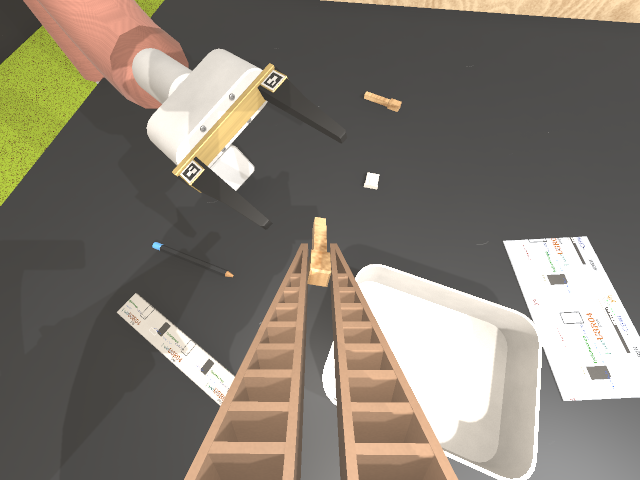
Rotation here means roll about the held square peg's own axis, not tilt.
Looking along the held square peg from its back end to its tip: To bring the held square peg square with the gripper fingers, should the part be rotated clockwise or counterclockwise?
Counterclockwise
